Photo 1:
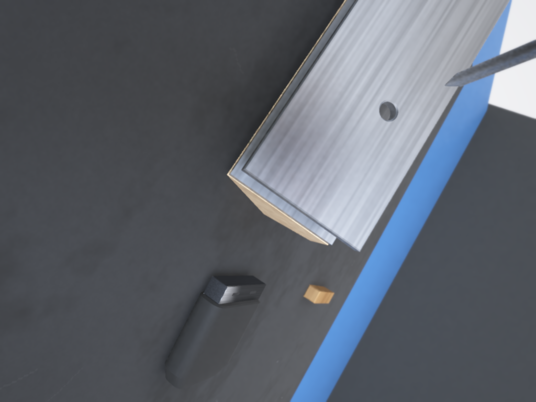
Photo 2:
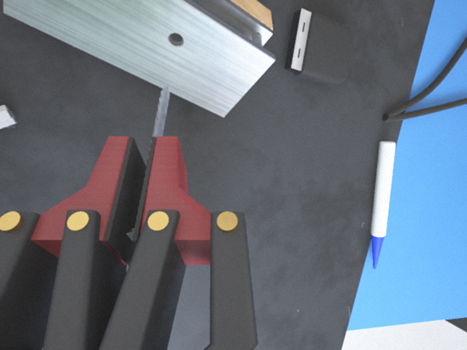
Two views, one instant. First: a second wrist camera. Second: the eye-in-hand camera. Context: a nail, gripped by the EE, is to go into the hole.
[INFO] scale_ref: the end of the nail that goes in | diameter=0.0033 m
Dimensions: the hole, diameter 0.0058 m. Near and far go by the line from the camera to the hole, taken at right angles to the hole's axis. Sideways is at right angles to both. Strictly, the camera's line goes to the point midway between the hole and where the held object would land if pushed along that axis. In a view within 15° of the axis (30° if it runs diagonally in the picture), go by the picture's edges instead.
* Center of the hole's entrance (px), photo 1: (388, 110)
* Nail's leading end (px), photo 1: (445, 85)
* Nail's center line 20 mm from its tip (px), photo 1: (513, 57)
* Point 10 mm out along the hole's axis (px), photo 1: (407, 103)
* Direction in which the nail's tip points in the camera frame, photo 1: [-0.26, 0.00, 0.97]
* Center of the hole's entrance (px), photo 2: (175, 40)
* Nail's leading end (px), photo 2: (166, 84)
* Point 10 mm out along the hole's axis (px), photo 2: (173, 55)
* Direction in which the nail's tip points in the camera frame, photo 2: [0.00, -0.84, 0.54]
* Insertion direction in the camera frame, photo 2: [0.00, -0.84, 0.54]
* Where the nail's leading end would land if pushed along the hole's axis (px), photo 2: (174, 42)
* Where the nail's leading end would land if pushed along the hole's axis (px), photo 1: (386, 108)
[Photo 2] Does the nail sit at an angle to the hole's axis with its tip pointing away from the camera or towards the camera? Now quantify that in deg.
Towards, 0.4°
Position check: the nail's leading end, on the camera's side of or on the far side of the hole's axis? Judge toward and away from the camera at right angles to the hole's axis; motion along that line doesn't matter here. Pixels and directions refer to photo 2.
Far side
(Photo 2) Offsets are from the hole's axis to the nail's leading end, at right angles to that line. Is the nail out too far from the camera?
Yes
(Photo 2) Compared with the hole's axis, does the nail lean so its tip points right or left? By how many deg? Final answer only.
0.0°
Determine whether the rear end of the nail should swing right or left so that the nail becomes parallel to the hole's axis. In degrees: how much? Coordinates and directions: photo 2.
0.0°
